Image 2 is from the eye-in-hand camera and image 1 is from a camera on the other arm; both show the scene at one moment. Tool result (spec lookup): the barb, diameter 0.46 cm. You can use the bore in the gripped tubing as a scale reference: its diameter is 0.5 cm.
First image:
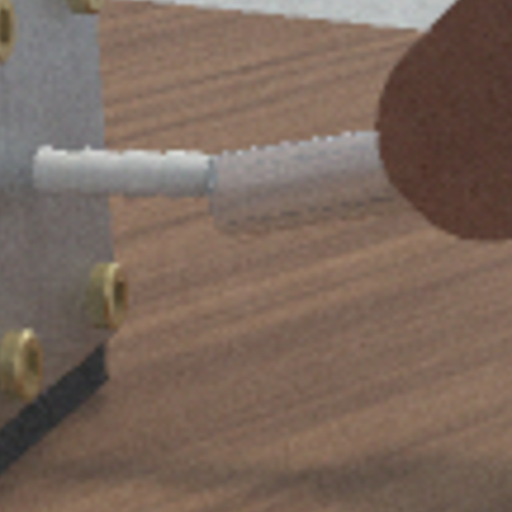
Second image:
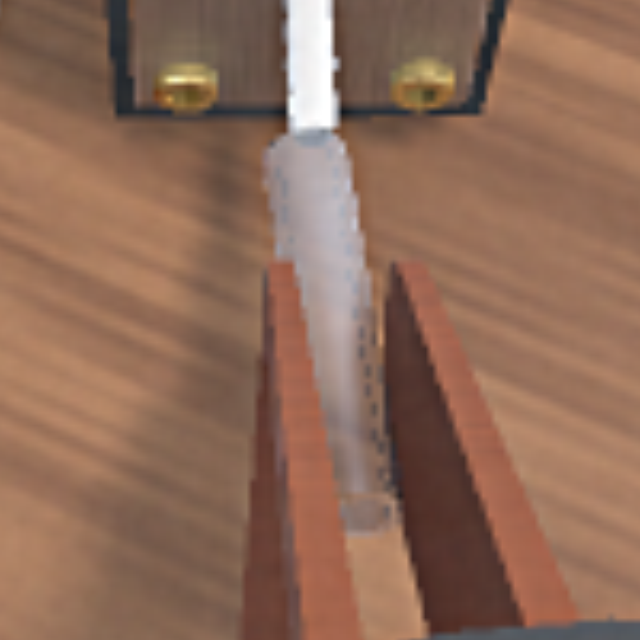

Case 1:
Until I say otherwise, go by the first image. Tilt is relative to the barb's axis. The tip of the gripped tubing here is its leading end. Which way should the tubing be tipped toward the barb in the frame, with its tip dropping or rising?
rising
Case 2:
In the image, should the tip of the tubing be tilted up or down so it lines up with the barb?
up
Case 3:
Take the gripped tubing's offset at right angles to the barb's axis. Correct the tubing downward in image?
No
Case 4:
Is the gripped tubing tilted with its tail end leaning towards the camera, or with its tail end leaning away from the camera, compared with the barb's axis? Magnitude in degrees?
2° away
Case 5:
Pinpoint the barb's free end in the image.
x=211, y=175
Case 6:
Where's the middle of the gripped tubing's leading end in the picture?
x=217, y=197
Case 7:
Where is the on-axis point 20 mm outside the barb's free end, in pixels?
x=425, y=178
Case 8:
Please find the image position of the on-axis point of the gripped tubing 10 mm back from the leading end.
x=323, y=181
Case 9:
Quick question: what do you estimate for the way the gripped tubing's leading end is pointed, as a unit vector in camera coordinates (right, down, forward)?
[-0.95, 0.11, 0.29]
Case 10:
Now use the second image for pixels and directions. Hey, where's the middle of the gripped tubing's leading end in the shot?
x=304, y=154
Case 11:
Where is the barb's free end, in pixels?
x=313, y=136
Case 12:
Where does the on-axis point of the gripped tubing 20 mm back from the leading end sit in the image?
x=331, y=333
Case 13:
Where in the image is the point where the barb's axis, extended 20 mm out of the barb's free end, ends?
x=322, y=334
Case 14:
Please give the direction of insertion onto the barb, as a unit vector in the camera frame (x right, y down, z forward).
[-0.01, -0.89, 0.45]
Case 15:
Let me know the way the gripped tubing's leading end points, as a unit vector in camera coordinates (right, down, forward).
[-0.08, -0.81, 0.58]
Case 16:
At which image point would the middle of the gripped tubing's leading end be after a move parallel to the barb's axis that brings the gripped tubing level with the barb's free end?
x=304, y=147
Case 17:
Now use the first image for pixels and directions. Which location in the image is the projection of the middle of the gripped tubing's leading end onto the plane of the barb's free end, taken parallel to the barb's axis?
x=210, y=197
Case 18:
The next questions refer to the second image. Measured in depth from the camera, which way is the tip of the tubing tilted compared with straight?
Away from the camera
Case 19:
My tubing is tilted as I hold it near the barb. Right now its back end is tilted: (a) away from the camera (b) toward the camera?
b
